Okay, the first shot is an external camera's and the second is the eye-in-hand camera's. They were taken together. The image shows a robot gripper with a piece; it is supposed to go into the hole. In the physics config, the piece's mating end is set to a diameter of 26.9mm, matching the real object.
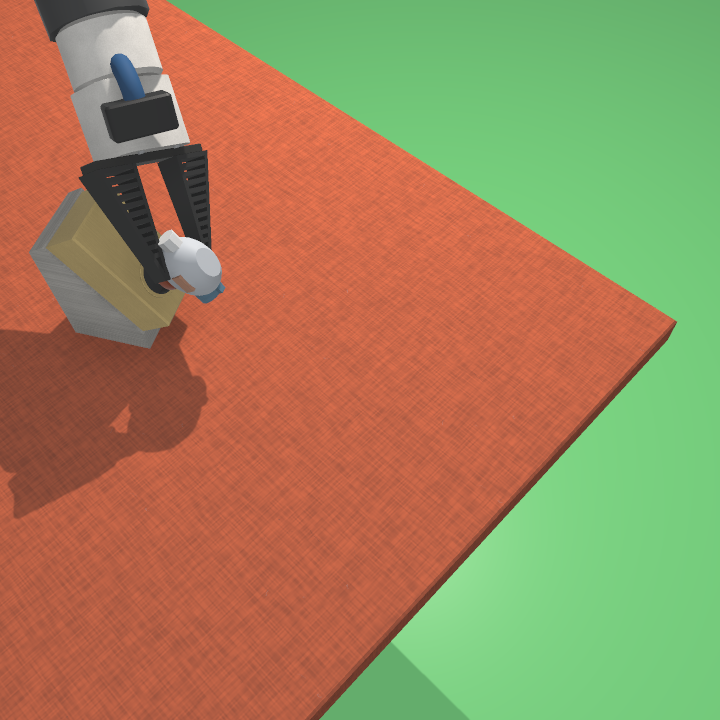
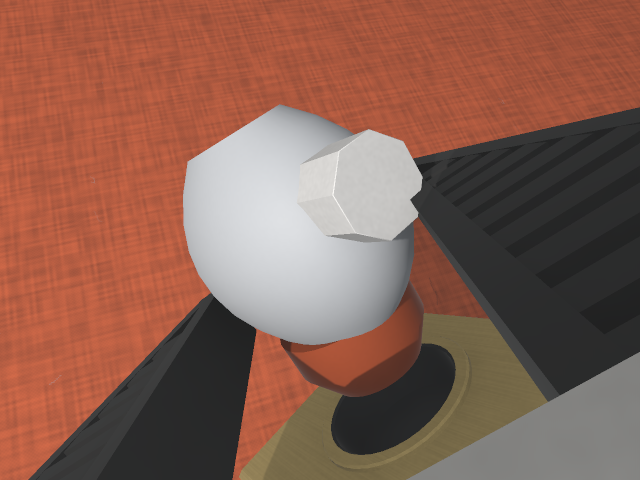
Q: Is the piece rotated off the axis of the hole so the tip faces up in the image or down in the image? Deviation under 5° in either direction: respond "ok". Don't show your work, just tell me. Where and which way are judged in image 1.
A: ok
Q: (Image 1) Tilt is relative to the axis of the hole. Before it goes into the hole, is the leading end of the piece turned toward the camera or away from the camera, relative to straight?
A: away
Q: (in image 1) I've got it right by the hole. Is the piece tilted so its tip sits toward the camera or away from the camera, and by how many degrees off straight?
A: Tip away from the camera, 4°
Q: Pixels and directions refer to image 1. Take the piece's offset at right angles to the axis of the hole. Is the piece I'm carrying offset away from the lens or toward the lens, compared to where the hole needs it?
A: It's offset toward the lens.
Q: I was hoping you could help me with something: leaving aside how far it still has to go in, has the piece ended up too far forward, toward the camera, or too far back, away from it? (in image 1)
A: forward
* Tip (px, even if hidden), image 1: (164, 273)
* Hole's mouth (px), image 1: (158, 275)
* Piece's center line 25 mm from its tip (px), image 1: (185, 268)
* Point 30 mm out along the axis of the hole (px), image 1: (186, 268)
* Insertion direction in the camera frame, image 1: [-0.81, 0.11, 0.58]
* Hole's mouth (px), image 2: (390, 394)
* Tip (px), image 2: (377, 361)
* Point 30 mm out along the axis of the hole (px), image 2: (304, 280)
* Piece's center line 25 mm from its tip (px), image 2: (311, 258)
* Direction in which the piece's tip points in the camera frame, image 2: [0.51, 0.82, 0.26]
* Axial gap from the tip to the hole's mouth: 0.80 cm
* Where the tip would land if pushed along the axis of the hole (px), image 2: (399, 390)
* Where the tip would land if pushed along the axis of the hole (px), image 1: (156, 275)
